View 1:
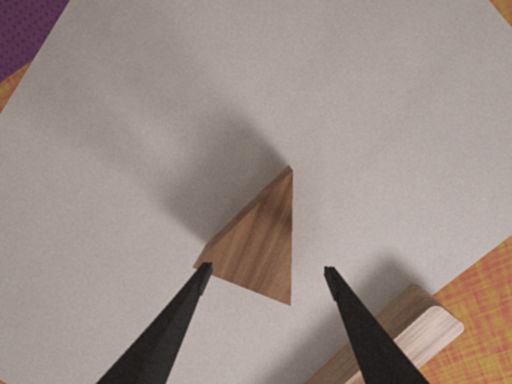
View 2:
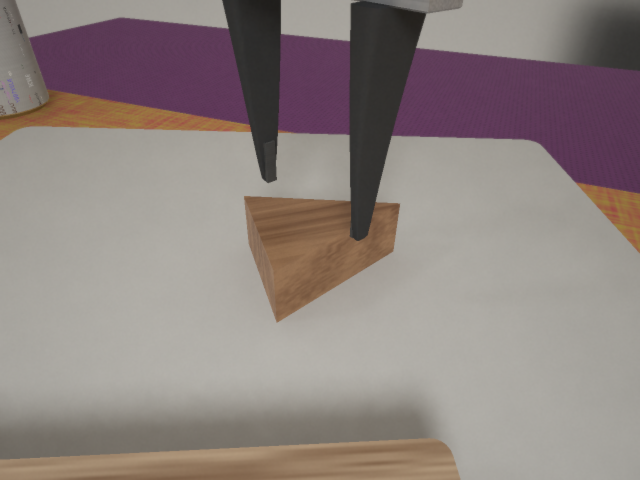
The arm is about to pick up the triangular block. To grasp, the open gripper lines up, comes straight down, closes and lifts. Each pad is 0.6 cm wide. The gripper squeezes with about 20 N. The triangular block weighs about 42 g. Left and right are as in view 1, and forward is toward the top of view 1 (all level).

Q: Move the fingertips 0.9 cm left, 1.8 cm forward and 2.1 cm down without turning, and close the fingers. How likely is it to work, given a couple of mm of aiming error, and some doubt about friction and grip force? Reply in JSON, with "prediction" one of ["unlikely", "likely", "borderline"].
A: {"prediction": "likely"}

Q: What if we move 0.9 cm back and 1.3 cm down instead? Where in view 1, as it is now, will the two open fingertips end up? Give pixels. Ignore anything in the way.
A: (218, 269) and (317, 273)
